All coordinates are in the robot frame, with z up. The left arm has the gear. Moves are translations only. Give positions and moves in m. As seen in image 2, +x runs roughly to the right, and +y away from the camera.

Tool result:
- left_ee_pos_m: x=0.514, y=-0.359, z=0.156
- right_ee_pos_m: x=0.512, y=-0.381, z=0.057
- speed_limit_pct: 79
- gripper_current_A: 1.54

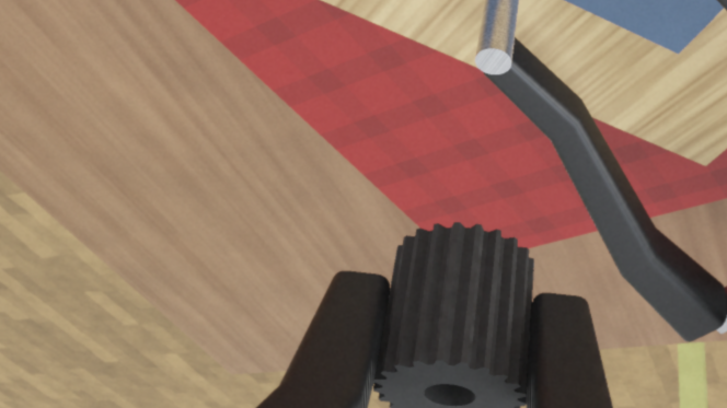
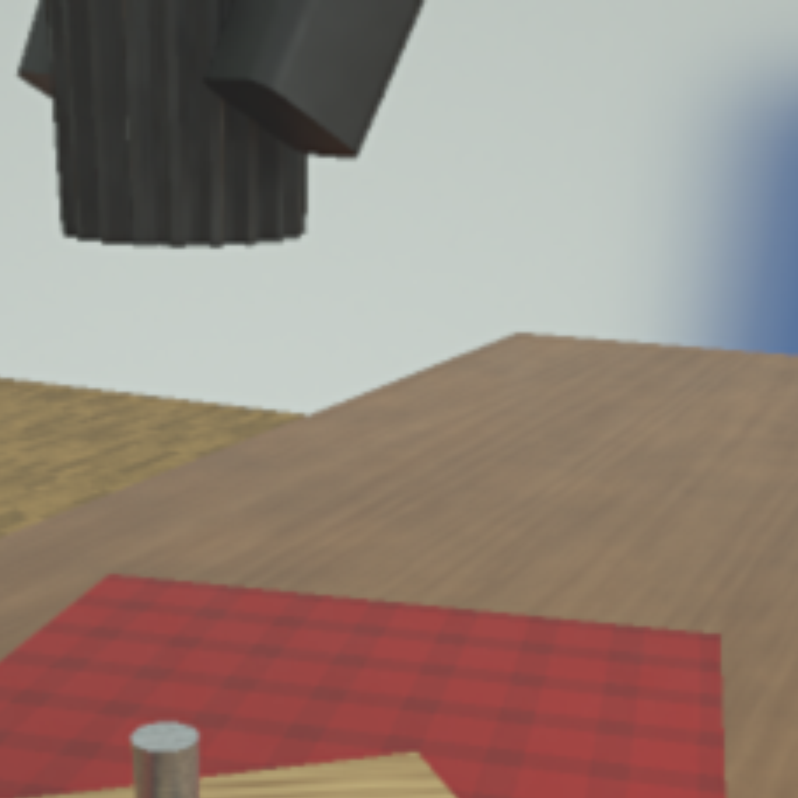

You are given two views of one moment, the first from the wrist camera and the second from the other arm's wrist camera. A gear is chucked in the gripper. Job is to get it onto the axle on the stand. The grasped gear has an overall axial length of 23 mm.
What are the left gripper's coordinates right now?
x=0.514, y=-0.359, z=0.156
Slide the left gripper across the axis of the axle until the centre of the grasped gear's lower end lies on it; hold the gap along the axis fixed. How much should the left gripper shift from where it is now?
x=-0.004, y=-0.002, z=0.000
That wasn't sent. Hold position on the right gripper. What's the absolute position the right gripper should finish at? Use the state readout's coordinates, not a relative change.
x=0.512, y=-0.381, z=0.057
